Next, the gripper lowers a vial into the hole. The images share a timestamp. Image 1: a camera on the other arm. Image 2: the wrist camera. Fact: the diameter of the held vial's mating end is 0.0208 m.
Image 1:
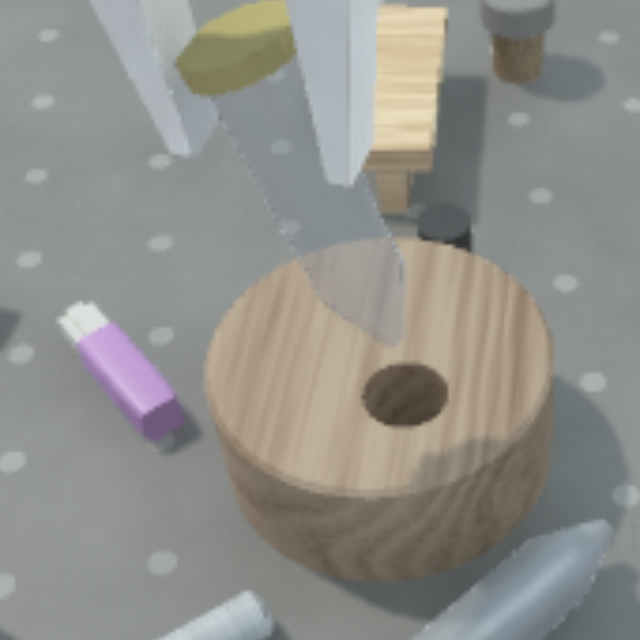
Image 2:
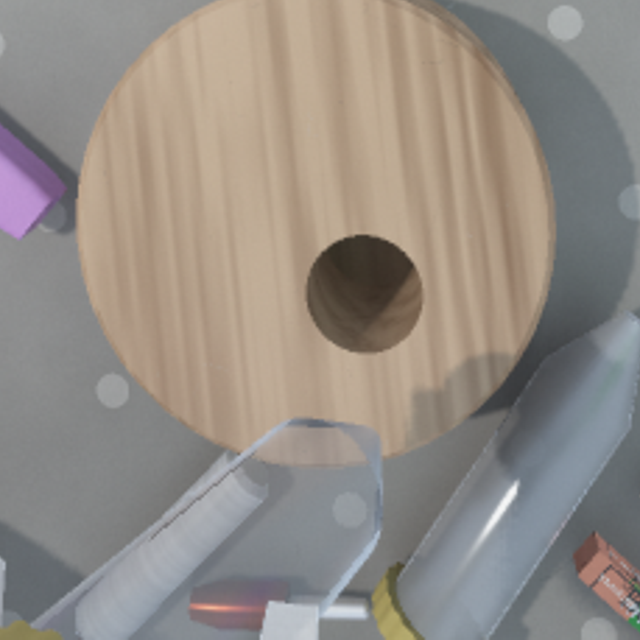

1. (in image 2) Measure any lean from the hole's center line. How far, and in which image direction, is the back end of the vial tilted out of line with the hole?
20° to the left
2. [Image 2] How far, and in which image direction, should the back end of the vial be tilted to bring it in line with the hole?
20° to the right
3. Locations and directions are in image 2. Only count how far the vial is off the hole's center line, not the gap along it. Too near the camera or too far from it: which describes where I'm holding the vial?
Too far from it.
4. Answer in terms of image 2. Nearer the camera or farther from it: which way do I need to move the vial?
Nearer the camera.
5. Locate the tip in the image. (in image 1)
(393, 340)
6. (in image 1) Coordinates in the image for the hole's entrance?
(405, 394)
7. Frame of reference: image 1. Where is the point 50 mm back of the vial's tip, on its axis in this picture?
(302, 165)
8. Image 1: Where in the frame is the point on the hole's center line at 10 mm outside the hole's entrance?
(402, 368)
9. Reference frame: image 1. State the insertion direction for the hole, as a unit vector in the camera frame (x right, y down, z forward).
[0.02, 0.64, 0.77]
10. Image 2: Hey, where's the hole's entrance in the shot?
(364, 294)
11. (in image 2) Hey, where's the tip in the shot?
(366, 442)
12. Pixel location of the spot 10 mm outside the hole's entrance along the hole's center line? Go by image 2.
(361, 314)
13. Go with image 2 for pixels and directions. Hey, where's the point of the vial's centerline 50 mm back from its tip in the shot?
(192, 619)
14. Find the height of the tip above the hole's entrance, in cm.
3.28 cm
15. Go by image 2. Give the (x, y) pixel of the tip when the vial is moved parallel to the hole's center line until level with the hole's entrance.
(376, 354)
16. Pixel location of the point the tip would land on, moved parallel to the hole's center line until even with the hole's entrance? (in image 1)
(403, 428)
